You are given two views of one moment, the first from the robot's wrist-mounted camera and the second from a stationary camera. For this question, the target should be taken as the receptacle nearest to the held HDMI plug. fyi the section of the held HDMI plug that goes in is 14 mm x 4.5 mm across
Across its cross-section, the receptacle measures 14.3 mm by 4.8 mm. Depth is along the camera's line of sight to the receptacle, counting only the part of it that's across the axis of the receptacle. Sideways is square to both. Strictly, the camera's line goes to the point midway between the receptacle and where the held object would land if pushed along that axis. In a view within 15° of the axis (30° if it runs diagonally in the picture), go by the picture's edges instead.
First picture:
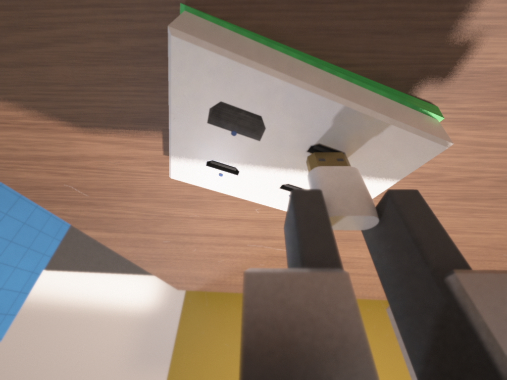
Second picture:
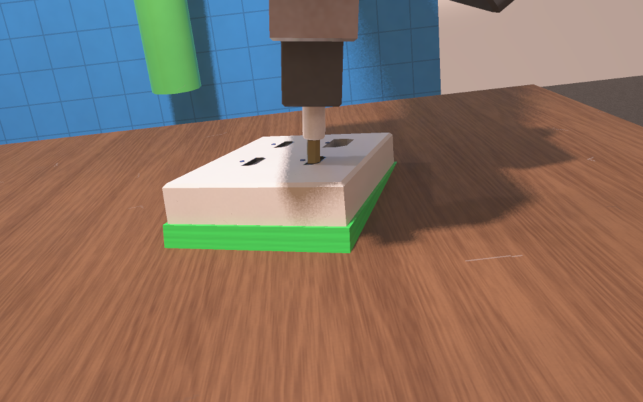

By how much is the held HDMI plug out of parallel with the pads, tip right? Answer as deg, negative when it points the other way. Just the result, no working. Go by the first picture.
0
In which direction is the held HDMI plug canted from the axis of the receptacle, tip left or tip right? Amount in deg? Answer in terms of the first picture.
Left, 8 deg
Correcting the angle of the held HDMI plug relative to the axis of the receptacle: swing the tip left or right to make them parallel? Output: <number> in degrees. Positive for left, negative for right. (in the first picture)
-8
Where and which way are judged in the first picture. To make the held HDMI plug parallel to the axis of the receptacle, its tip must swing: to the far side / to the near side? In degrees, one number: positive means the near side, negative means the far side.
3
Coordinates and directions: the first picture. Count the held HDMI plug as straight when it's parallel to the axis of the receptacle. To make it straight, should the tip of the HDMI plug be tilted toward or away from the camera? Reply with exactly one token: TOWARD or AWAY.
TOWARD
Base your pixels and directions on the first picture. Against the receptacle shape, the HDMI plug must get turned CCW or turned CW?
CW
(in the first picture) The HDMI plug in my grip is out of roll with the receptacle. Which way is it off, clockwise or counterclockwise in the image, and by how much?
Counterclockwise, by 19°.
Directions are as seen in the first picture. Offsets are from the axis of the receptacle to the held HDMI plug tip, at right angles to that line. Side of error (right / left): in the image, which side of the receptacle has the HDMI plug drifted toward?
Left
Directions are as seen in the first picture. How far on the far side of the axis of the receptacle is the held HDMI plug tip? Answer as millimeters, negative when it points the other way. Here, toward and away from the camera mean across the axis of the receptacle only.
1
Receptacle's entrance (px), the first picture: x=327, y=153
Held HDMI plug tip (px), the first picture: x=326, y=157
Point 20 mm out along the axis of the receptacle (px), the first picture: x=333, y=198
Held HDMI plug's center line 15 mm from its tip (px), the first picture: x=337, y=187
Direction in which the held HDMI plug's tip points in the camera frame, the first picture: [0.01, -0.75, 0.67]
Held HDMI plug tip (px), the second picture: x=313, y=157
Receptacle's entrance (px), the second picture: x=316, y=160
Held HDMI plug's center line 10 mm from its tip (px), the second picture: x=313, y=131
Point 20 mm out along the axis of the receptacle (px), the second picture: x=311, y=105
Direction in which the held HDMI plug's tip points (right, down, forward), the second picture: [-0.01, 0.93, 0.38]
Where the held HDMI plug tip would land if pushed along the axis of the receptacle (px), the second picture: x=313, y=160
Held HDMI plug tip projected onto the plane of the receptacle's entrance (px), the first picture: x=326, y=155
